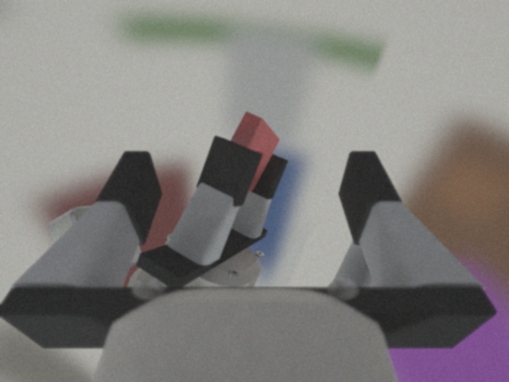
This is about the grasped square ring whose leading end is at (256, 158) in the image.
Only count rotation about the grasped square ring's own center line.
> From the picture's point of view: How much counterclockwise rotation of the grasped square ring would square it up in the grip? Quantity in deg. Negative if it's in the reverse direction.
9.2
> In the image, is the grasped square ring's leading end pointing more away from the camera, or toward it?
toward
